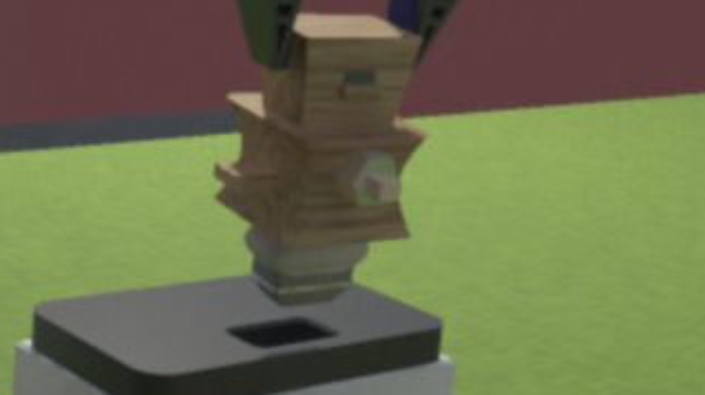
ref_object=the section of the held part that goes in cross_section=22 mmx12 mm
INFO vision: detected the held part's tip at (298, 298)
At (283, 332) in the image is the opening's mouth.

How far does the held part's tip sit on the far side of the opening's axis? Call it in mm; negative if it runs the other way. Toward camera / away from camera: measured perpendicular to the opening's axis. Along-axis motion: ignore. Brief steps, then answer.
Leading end at (298, 298), opening at (283, 332)
Gap along the axis ≈ 10.4 mm
Pushed straight in, it lands at (294, 340)
Its miss has a component of 7.2 px nearer to the camera
Scale that way ≈ 1.29 px/mm
Offset = 7.2 / 1.29 = 5.6 mm
Final answer: -5.6
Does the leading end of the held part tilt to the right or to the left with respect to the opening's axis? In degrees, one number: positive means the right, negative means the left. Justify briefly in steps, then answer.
Leading end at (298, 298)
50 mm back along its center line: (330, 97)
If it were straight, that would be at (317, 92)
The difference has a component of 14.1 px to the right
At about 4.32 px/mm, that's 14.1 / 4.32 = 3.3 mm
Its top leans asin(3.3 / 50) = 4° that way, so its leading end points to the left
Final answer: -4
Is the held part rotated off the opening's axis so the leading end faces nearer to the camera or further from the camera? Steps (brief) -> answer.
If it were straight, the held part would be seen about 73° from end-on
It's seen about 68° from end-on
Its top leans 73 - 68 = 5° nearer to the camera, so its leading end points further from the camera
Final answer: further
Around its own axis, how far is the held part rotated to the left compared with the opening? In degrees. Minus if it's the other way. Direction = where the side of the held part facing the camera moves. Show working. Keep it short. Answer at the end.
Across its leading end, its midline runs from (273, 301) to (322, 295)
Matched to the opening, that would run from (274, 302) to (320, 294)
So it's rolled about 5° to the left
Final answer: +5
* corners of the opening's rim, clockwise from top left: (224, 329), (303, 317), (341, 334), (260, 348)
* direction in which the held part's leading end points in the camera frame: [-0.16, 0.95, 0.25]
